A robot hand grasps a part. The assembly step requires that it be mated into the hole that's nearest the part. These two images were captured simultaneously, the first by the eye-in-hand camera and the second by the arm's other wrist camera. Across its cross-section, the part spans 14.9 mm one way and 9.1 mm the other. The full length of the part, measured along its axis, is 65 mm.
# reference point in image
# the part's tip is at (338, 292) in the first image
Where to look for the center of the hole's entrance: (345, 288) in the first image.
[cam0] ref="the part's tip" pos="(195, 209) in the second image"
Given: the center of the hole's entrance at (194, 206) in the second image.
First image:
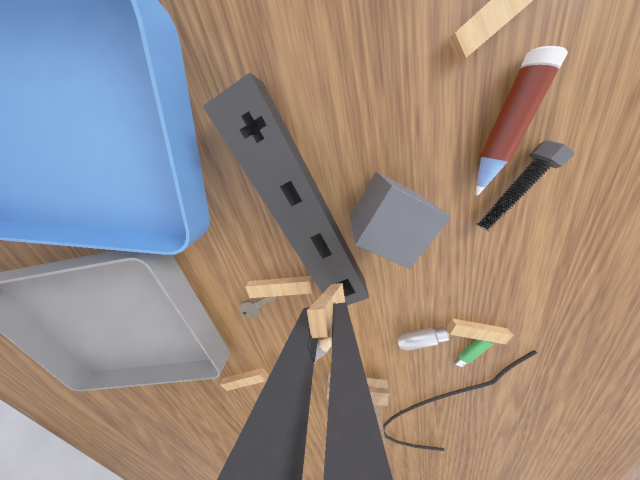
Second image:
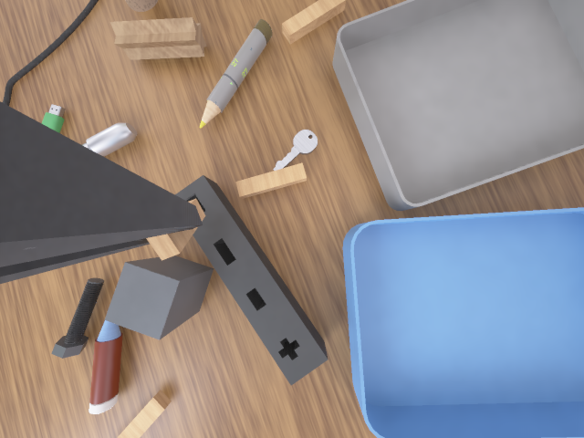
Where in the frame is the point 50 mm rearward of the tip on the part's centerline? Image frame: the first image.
(323, 314)
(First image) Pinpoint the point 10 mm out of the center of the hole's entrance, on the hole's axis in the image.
(346, 296)
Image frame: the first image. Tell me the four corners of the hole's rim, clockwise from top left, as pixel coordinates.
(335, 283), (347, 279), (355, 293), (344, 297)
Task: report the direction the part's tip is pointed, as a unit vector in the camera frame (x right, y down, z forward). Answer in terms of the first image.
[0.23, -0.04, 0.97]
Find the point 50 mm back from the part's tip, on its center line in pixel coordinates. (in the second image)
(173, 233)
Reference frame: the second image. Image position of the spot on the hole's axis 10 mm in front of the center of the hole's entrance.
(187, 204)
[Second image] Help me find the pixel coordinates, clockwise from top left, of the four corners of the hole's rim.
(183, 201), (194, 194), (205, 210), (194, 218)
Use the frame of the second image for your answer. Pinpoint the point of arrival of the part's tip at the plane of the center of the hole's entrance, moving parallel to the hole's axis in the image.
(203, 211)
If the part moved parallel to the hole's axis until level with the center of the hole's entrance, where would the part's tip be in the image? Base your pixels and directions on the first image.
(337, 283)
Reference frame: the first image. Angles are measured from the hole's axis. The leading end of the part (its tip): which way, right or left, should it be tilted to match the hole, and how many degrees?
Left, 9°
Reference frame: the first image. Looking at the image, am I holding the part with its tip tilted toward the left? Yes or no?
No
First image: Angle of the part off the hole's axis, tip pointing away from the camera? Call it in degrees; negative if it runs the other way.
26
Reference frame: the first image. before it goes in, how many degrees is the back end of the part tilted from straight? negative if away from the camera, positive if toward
+26°
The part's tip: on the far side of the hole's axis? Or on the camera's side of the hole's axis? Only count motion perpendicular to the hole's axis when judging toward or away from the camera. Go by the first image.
Camera's side
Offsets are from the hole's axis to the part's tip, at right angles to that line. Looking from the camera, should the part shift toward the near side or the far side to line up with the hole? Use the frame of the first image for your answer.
Far side
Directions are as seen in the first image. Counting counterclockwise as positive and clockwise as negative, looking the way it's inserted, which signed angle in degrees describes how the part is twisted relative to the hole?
-14°
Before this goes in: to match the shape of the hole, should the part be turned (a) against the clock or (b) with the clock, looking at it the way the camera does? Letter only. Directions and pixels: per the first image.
a
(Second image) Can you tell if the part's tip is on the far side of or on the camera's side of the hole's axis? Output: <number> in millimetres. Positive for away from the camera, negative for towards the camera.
-9
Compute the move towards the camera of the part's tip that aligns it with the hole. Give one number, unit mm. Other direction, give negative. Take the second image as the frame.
-9
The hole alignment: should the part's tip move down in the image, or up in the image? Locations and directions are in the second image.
Up
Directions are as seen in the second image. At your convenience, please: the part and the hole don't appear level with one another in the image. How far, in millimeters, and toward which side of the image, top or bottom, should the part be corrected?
Toward the top, 2 mm
